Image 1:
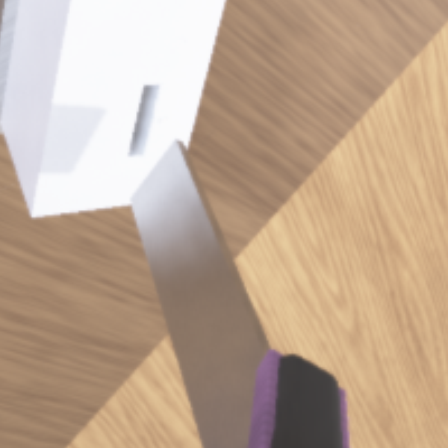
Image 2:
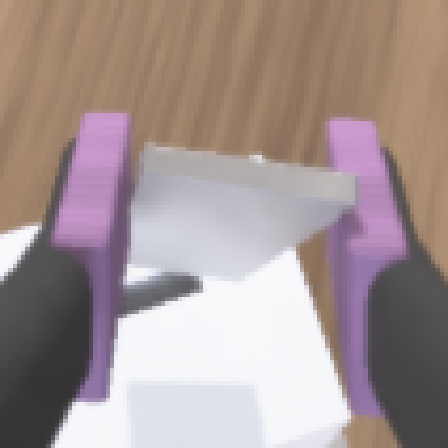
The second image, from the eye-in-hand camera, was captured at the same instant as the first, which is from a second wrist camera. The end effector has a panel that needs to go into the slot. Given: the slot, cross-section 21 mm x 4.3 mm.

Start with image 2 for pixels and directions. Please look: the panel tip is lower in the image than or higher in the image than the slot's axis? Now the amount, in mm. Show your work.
Tip at (175, 263), slot at (134, 297)
Gap along the axis ≈ 10.4 mm
Pushed straight in, it lands at (175, 278)
Its miss has a component of 19.4 px up in the image
Scale that way ≈ 7.25 px/mm
Offset = 19.4 / 7.25 = 2.7 mm
=> Higher, 2.7 mm
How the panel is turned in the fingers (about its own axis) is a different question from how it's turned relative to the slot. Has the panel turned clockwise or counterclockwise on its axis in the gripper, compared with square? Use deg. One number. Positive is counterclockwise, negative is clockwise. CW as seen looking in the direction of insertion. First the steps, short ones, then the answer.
Across its tip, its midline runs from (111, 254) to (240, 273)
Square in the fingers, that would run from (110, 260) to (240, 266)
So it's rolled about 5° clockwise
=> -5
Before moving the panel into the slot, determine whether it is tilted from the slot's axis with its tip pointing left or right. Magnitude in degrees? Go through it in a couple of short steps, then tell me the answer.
Tip at (175, 263)
50 mm back along its center line: (205, 228)
If it were straight, that would be at (179, 175)
The difference has a component of 23.9 px right
At about 8.46 px/mm, that's 23.9 / 8.46 = 2.8 mm
Its back end leans asin(2.8 / 50) = 3° that way, so its tip points left
=> Left, 3°
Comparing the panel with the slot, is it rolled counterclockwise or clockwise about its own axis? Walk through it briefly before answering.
Across its tip, its midline runs from (111, 254) to (240, 273)
Matched to the slot, that would run from (113, 283) to (237, 243)
So it's rolled about 24° clockwise
=> Clockwise
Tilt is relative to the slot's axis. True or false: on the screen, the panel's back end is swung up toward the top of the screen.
False
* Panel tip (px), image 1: (156, 169)
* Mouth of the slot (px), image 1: (143, 121)
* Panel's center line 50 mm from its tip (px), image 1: (217, 342)
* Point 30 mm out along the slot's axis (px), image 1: (190, 199)
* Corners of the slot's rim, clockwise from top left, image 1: (143, 85), (160, 85), (143, 156), (127, 157)
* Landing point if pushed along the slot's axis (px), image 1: (141, 144)
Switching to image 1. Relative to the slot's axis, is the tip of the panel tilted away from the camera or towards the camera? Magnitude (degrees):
Away, 3°
